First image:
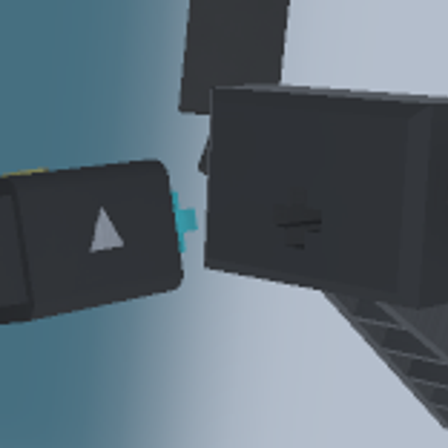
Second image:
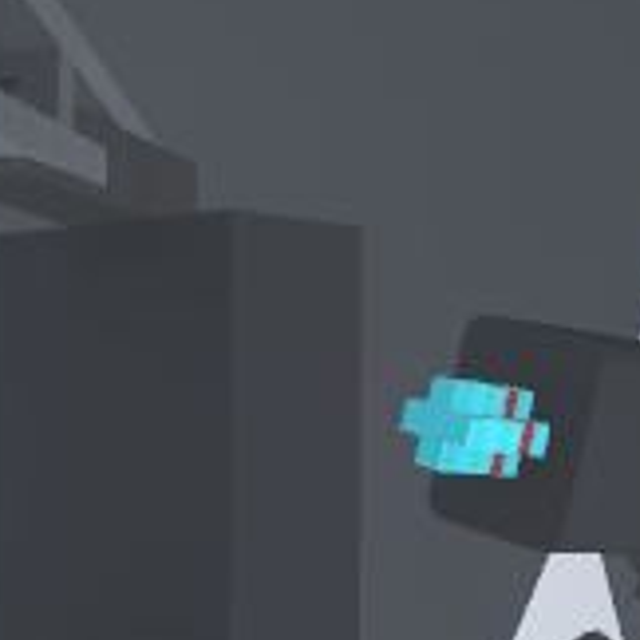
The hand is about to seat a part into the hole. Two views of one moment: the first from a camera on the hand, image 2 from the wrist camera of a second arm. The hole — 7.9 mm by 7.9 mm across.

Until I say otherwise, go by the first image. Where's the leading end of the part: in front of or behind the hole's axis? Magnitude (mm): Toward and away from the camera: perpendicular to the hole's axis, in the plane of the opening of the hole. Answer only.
Behind, 3 mm

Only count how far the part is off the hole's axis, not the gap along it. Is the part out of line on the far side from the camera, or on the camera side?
On the far side from the camera, 3 mm.

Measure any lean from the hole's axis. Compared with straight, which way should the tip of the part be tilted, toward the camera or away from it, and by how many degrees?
Toward the camera, 2.4°

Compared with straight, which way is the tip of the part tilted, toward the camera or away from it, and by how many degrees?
Away from the camera, 2.4°

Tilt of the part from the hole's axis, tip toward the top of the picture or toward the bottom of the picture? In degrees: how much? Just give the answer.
Up, 1.6°

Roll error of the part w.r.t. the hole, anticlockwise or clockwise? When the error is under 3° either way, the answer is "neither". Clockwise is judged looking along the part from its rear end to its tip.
Anticlockwise

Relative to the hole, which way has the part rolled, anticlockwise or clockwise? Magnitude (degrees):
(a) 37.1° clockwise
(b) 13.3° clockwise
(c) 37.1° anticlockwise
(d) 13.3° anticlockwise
d

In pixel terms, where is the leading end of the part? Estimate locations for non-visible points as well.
x=173, y=222

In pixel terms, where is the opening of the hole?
x=296, y=217

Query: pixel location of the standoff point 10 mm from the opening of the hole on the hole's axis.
x=247, y=224

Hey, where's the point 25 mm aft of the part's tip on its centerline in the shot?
x=30, y=245

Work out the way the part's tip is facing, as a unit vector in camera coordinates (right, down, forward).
[0.72, -0.11, 0.69]

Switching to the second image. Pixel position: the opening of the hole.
x=282, y=457

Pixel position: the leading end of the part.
x=435, y=423

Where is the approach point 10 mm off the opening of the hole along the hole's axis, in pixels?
x=364, y=458

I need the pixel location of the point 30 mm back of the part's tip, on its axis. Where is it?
x=632, y=443

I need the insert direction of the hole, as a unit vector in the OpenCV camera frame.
[-0.68, 0.00, -0.73]

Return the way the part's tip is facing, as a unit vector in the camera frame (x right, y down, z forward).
[-0.69, -0.05, -0.72]

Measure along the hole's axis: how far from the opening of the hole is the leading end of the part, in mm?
20 mm

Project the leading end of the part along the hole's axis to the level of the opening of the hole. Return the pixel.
x=275, y=419

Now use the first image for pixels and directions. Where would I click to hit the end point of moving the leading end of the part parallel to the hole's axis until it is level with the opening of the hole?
x=278, y=209

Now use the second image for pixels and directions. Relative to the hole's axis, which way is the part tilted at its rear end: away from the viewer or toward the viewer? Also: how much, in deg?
Toward, 1.1°

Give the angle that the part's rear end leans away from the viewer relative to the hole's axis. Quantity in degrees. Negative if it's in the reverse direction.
-1.1
